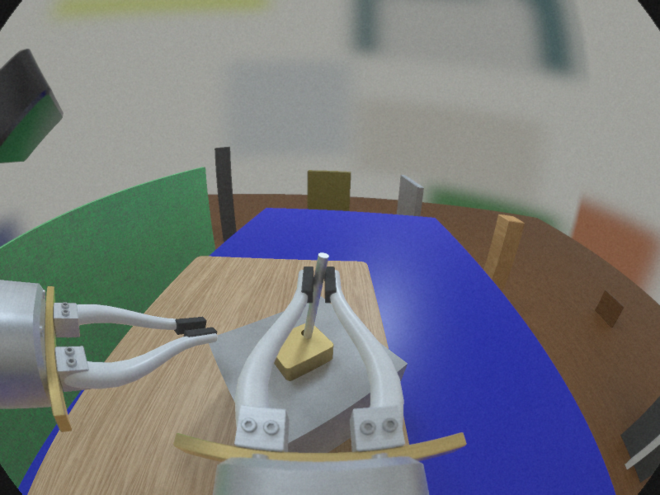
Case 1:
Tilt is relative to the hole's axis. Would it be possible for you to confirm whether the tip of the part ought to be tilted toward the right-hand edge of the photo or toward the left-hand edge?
It ought to be tilted toward the right-hand edge.
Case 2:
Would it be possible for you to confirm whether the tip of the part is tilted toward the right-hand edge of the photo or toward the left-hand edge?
It is tilted toward the left-hand edge.
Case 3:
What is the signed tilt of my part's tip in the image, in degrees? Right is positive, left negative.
-9°
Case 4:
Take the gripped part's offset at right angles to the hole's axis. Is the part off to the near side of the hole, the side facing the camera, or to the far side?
near
